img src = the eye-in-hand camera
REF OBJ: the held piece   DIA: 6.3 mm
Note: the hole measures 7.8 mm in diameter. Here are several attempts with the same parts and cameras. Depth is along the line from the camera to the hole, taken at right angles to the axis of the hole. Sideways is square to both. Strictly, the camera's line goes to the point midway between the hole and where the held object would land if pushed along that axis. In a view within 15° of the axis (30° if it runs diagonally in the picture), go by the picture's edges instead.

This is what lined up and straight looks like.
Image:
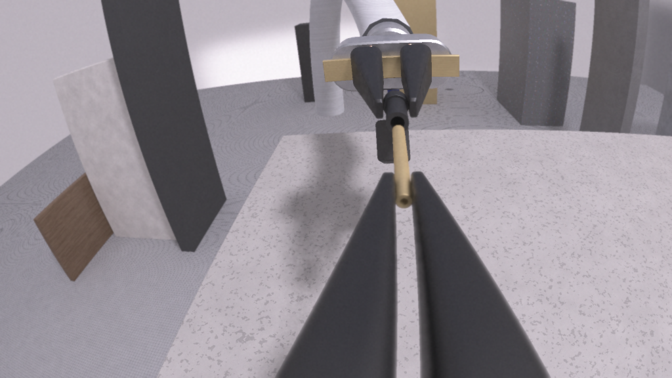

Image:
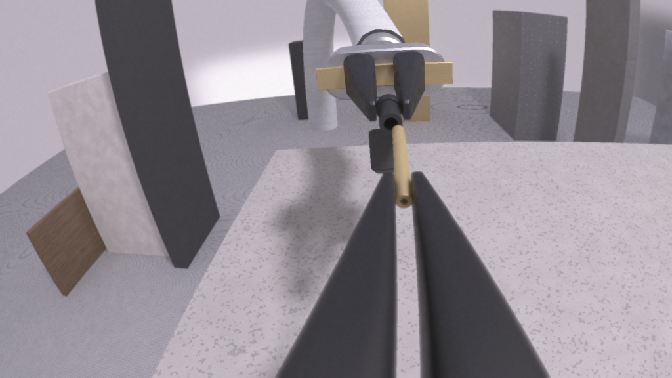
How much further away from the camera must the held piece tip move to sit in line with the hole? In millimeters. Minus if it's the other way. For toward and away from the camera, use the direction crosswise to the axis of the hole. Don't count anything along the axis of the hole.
-1.2

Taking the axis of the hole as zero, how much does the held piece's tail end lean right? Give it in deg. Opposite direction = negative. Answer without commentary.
-2

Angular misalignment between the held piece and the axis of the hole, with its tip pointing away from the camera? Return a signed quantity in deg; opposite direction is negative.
-3
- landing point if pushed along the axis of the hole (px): [397, 125]
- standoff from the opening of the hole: 8.0 mm

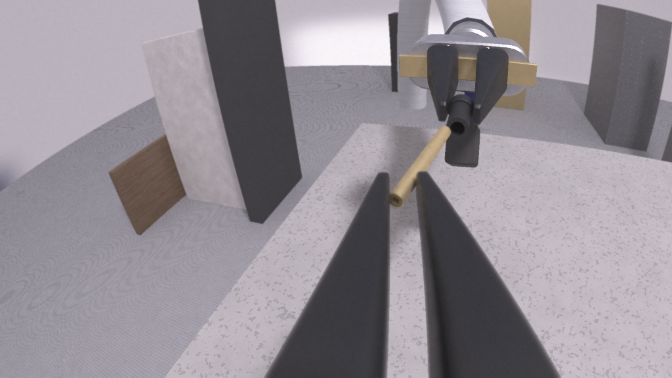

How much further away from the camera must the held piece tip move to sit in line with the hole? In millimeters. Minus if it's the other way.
1.3

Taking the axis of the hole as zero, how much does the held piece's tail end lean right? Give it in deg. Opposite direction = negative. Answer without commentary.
-9

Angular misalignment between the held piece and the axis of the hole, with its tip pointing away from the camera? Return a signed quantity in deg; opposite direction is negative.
-2
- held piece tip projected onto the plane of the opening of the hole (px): [447, 123]
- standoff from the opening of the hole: 10.7 mm

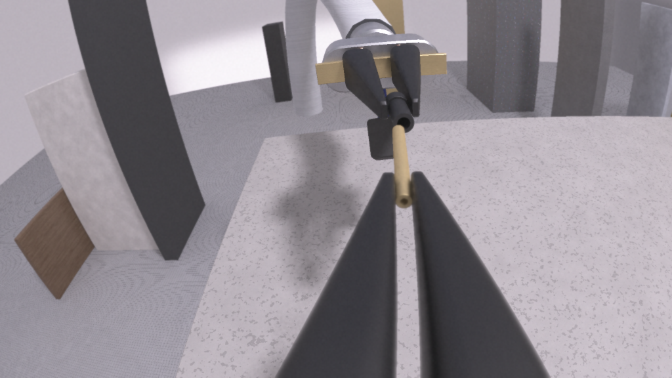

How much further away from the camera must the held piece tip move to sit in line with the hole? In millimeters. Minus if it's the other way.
7.2

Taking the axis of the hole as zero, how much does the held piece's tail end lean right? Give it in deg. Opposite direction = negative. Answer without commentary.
-5

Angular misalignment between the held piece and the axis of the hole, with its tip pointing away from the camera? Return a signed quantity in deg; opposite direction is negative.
3
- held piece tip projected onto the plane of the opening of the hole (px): [393, 115]
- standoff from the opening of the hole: 22.2 mm
